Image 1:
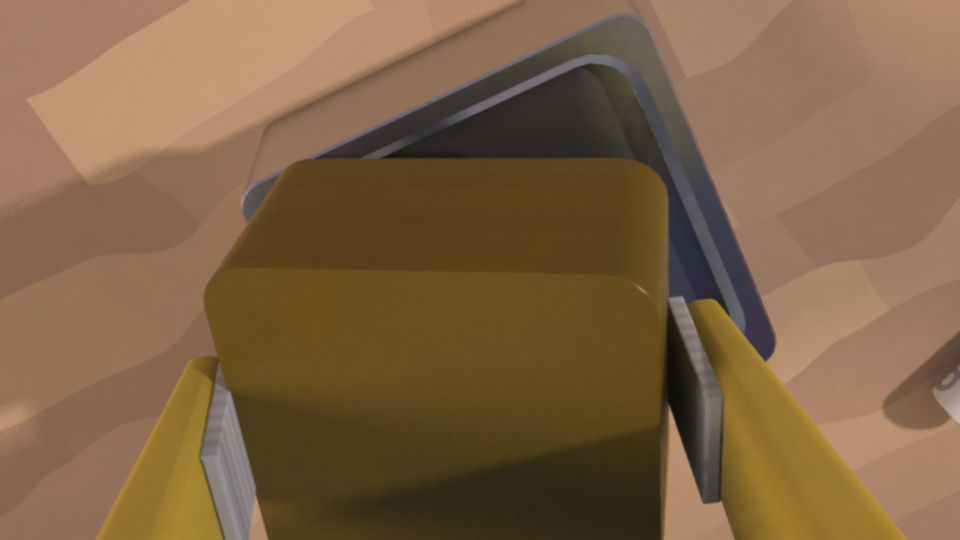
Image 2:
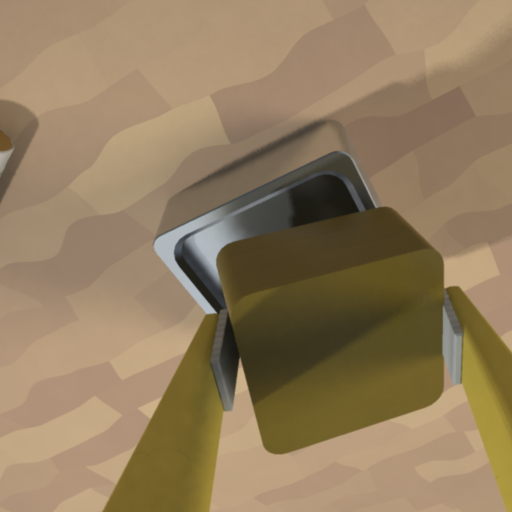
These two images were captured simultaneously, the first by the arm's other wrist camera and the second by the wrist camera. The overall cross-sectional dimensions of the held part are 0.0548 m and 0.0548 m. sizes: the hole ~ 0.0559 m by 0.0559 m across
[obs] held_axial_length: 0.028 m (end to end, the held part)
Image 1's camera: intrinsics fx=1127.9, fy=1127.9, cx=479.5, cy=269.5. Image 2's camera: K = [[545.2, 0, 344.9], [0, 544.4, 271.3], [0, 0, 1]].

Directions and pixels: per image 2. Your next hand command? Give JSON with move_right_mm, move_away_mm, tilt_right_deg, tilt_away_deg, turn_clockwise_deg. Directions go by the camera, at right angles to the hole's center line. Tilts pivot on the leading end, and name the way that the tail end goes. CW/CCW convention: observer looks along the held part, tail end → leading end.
{"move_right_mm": -7.1, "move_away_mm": -0.8, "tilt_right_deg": -13, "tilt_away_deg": 5, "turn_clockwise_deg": -20}
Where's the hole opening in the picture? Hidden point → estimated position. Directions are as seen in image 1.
(521, 281)
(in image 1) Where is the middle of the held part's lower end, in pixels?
(480, 323)
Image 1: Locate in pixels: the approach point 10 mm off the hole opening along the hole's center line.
(526, 314)
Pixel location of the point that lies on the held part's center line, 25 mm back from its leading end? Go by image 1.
(446, 437)
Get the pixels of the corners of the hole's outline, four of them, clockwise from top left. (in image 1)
(277, 210), (618, 52), (744, 346), (441, 469)
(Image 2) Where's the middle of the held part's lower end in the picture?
(320, 303)
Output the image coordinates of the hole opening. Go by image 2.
(296, 277)
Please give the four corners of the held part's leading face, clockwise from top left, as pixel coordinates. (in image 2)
(211, 246), (399, 202), (406, 347), (249, 394)
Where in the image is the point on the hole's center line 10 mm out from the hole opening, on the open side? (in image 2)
(297, 296)
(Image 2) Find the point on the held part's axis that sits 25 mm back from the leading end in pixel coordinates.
(347, 352)
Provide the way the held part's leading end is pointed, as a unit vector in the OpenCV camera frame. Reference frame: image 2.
[-0.32, -0.48, 0.82]
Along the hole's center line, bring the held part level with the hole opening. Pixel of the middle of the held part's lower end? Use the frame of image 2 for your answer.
(318, 277)
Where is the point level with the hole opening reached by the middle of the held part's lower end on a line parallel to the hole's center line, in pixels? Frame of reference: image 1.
(476, 279)
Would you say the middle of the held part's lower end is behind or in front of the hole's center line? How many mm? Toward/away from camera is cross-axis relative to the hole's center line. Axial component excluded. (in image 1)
in front, 1 mm
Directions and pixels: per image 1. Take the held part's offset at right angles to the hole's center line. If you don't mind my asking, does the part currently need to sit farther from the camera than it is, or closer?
farther
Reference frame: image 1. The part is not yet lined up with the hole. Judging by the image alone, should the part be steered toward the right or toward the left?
Toward the right
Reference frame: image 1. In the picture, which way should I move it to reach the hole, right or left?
right
